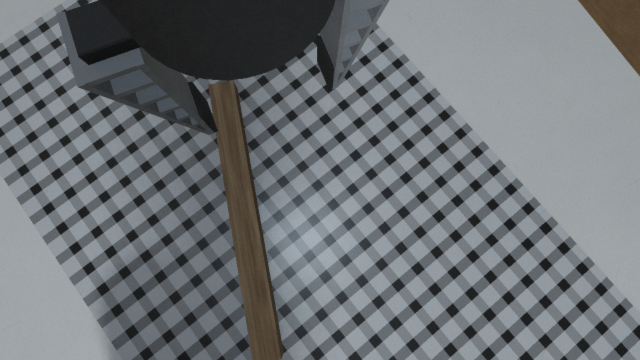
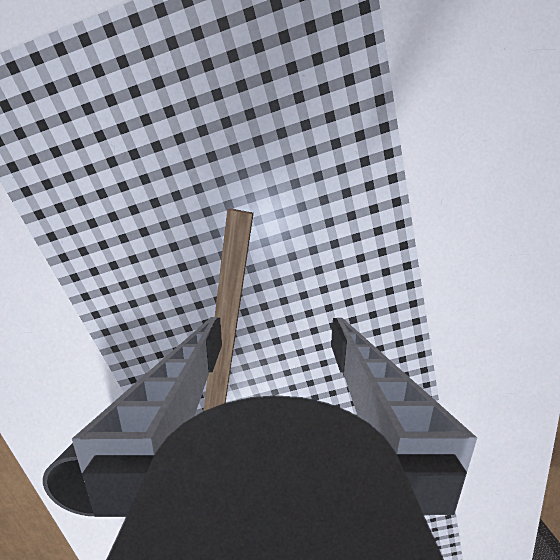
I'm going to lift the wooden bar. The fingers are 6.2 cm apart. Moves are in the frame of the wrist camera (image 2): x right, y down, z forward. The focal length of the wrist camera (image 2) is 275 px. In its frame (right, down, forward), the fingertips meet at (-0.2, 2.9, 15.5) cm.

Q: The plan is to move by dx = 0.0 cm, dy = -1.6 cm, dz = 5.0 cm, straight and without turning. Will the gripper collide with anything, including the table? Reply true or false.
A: false

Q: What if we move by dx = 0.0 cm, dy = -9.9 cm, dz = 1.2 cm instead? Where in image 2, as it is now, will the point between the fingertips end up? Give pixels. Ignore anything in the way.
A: (276, 164)

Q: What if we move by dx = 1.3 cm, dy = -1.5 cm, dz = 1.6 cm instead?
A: (297, 302)

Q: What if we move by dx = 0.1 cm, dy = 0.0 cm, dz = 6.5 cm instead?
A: (279, 316)

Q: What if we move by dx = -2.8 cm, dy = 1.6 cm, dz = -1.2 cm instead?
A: (222, 365)
